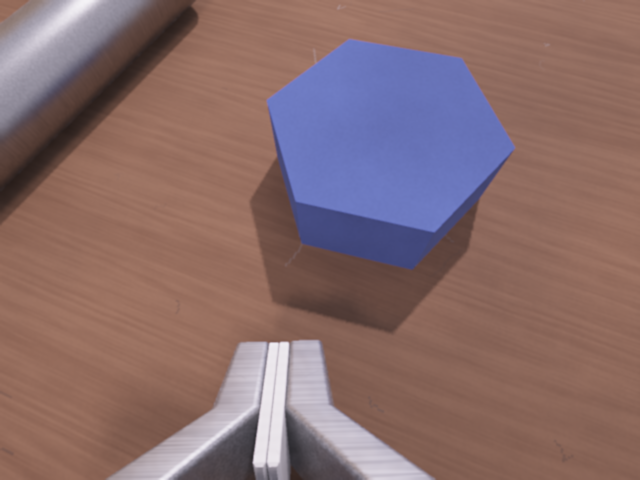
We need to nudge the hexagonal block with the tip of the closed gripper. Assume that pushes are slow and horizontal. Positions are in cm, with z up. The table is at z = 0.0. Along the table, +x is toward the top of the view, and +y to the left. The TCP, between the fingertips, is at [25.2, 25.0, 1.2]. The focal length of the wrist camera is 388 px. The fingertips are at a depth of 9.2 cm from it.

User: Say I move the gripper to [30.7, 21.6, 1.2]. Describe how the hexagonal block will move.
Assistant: It slides, and turns counterclockwise by about 20° (seen from above).

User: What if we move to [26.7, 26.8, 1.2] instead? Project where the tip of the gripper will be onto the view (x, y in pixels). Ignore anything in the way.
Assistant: [212, 310]

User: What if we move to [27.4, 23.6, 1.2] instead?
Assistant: [338, 283]

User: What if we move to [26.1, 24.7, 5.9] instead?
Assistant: [269, 266]
